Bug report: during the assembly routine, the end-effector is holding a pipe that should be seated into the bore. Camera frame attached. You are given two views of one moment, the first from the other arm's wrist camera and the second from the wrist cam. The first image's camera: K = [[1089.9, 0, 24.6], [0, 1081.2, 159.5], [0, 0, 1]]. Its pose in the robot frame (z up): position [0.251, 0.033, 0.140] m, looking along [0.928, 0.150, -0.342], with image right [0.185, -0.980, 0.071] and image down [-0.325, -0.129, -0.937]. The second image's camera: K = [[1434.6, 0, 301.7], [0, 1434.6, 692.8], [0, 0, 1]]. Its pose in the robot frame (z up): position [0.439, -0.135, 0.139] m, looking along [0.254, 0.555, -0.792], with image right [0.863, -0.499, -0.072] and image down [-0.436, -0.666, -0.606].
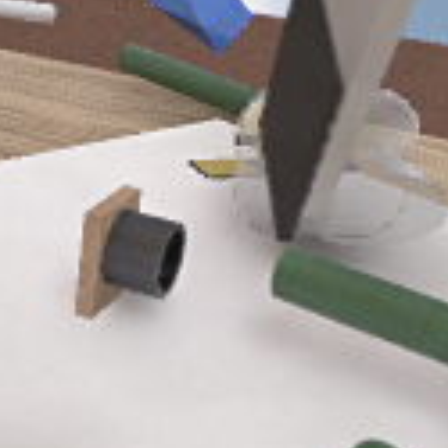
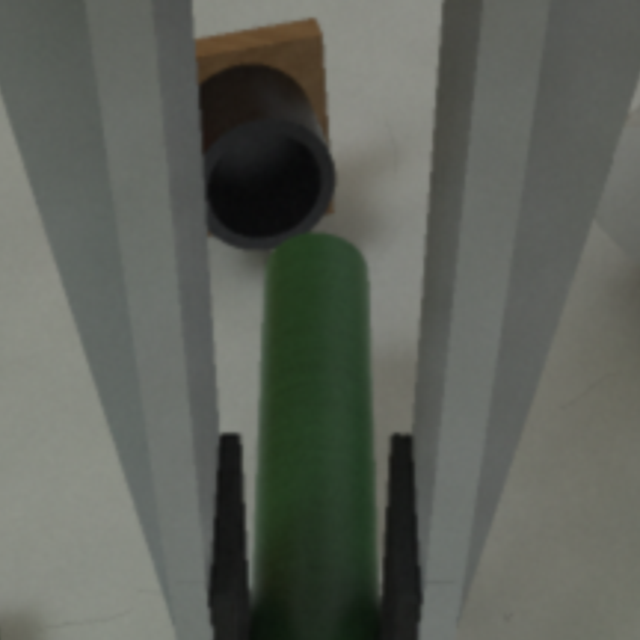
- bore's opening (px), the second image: x=264, y=187
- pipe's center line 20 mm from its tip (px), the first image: x=357, y=300

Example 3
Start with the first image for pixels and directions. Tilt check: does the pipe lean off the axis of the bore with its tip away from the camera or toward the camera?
away
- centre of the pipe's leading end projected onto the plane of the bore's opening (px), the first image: x=175, y=242
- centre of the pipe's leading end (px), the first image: x=284, y=272

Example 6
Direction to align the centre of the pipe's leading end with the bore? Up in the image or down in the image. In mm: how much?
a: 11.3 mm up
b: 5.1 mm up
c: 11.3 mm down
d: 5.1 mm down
d

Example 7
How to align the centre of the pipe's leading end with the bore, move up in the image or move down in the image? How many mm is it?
5.1 mm down
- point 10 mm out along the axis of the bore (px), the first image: x=206, y=271
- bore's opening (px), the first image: x=171, y=261
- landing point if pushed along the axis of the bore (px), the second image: x=272, y=155
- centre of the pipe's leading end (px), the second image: x=316, y=278
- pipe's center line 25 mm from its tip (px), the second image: x=315, y=405
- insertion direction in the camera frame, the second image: [-0.20, -0.77, 0.61]
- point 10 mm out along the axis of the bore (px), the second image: x=278, y=226
